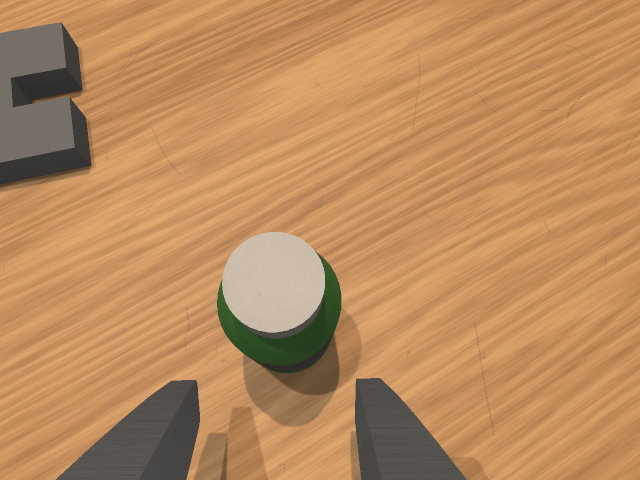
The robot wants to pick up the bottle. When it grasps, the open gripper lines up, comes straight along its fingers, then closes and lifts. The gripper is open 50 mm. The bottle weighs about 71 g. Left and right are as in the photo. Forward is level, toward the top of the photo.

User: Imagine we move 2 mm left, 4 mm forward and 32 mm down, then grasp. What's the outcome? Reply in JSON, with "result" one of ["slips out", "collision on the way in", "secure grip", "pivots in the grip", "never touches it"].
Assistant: {"result": "never touches it"}

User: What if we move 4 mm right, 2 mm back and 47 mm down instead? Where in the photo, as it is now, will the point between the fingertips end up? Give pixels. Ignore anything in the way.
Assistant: (294, 403)

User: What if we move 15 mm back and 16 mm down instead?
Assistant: (279, 445)

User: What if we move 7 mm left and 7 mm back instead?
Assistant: (255, 423)

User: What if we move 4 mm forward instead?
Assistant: (278, 385)

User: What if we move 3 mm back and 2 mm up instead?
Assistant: (276, 408)

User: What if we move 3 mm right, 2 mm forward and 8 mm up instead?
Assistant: (287, 392)
